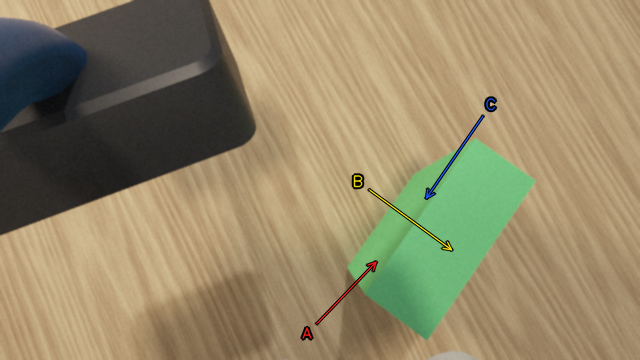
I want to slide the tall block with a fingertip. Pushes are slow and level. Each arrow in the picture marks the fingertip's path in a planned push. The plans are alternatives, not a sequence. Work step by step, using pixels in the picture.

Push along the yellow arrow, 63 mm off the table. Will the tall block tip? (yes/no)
Center of mass: [418, 234]
Path: [369, 189] to [451, 249]
The push is 63 mm up, and the edge of the base is 12 mm past the center of mass.
Tipping takes table friction over about 0.2, and most tables have more.
Answer: yes

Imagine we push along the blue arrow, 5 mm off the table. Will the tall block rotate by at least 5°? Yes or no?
Center of mass: [418, 234]
Path: [483, 116] to [426, 197]
Looking along the push, its line passes 1 mm left of the center of mass.
That leaves almost no lever to turn it.
Answer: No
